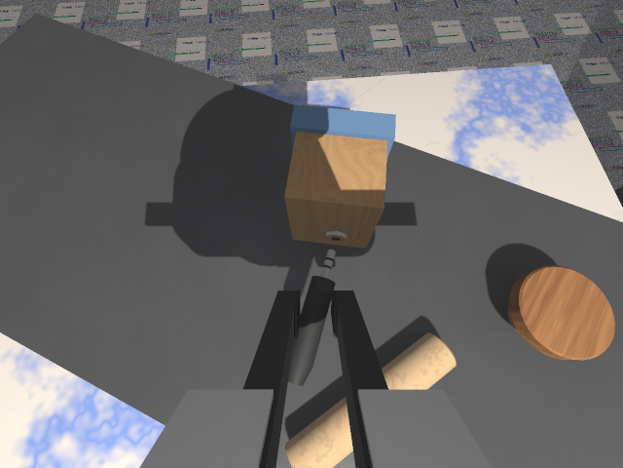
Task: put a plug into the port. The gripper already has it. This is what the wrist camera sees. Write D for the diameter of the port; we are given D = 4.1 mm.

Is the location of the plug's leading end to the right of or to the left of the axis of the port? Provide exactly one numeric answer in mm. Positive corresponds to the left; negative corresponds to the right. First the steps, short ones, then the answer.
Leading end at (332, 250), port at (335, 238)
Gap along the axis ≈ 6.2 mm
Pushed straight in, it lands at (333, 236)
Its miss has a component of 2.3 px to the left
Scale that way ≈ 2.24 px/mm
Offset = 2.3 / 2.24 = 1.0 mm
Answer: 1.0
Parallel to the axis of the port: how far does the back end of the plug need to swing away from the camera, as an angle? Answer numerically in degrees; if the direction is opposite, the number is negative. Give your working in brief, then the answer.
If it were straight, the plug would be seen about 72° from end-on
It's seen about 71° from end-on
Its back end leans 72 - 71 = 1° nearer to the camera, so its leading end points further from the camera
Answer: 1
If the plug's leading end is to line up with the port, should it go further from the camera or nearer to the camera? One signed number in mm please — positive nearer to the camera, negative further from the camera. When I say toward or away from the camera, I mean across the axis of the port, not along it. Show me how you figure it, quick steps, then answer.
Leading end at (332, 250), port at (335, 238)
Gap along the axis ≈ 6.2 mm
Pushed straight in, it lands at (333, 236)
Its miss has a component of 1.7 px nearer to the camera
Scale that way ≈ 0.79 px/mm
Offset = 1.7 / 0.79 = 2.2 mm
Answer: -2.2
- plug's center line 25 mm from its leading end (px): (316, 305)
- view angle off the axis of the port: 70°
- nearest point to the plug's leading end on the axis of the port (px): (334, 251)
